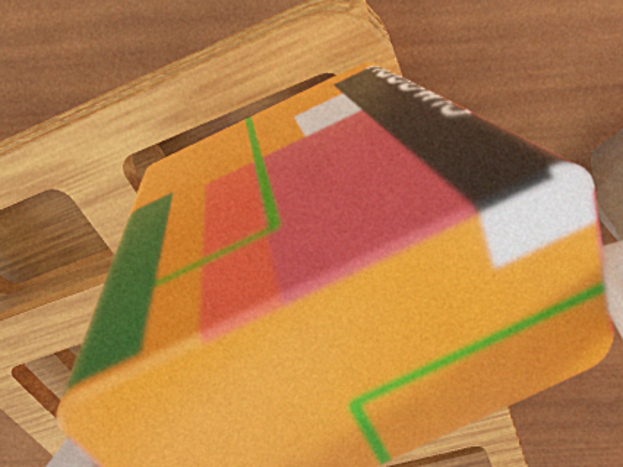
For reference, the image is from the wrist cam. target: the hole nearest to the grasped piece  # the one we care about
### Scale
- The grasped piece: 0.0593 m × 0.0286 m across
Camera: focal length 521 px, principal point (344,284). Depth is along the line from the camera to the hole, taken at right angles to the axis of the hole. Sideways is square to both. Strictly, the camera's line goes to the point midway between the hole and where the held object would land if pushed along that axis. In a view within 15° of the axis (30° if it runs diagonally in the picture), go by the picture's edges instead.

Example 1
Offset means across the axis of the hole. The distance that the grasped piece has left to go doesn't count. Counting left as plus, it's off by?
-7 mm

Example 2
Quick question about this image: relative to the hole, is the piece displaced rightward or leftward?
It's displaced rightward.

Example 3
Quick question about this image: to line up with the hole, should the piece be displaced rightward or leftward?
It should be displaced leftward.

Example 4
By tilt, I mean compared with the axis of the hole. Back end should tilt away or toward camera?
away

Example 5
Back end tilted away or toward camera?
toward

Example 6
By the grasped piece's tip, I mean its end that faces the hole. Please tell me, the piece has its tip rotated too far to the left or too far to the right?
Too far to the left.

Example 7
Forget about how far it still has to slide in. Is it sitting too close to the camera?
Yes

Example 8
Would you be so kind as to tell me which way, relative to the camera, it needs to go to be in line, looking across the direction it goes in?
Away from the camera
